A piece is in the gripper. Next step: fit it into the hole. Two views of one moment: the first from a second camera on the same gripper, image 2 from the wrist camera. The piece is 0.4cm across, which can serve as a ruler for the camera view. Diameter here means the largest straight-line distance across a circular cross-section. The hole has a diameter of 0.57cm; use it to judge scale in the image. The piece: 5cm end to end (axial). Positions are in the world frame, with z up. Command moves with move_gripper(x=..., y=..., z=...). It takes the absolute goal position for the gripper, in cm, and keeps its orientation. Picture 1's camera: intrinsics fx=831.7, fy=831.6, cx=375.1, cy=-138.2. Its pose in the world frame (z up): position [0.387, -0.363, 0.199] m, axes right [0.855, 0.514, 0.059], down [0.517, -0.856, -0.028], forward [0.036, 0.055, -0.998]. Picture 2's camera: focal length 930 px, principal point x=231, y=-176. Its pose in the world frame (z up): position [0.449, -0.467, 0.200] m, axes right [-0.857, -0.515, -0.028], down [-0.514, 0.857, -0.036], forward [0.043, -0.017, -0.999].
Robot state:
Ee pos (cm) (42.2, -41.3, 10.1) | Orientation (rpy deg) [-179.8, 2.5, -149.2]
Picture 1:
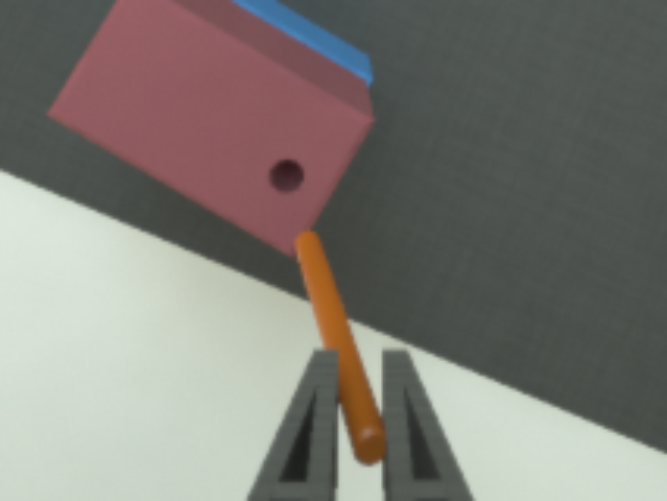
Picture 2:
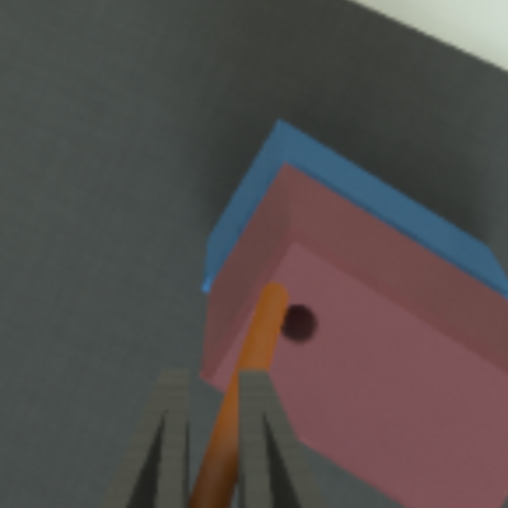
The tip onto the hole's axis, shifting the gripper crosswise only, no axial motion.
move_gripper(x=41.5, y=-40.8, z=10.1)
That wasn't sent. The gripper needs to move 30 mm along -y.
move_gripper(x=42.2, y=-44.3, z=10.1)
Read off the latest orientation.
[-179.8, 2.5, -149.2]
